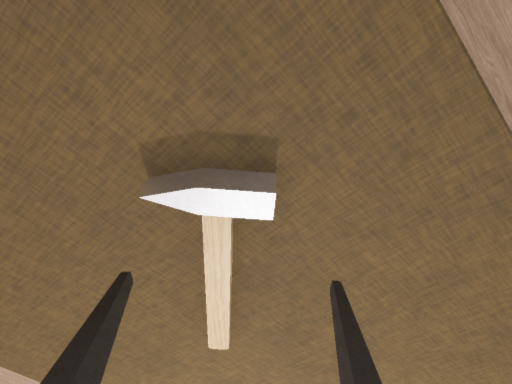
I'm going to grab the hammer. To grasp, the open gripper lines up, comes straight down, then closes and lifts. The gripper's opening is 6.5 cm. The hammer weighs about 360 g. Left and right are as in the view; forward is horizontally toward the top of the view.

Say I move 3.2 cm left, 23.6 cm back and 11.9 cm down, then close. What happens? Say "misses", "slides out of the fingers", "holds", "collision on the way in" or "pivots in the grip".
pivots in the grip

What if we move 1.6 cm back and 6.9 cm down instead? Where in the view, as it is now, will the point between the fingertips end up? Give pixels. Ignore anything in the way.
[245, 190]

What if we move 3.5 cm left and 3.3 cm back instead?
[144, 331]

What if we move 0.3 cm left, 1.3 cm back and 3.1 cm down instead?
[232, 240]

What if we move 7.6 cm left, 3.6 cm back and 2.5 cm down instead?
[72, 280]

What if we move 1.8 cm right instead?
[285, 282]

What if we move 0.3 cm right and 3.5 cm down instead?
[245, 211]

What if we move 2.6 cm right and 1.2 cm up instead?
[315, 316]

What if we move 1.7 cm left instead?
[179, 278]
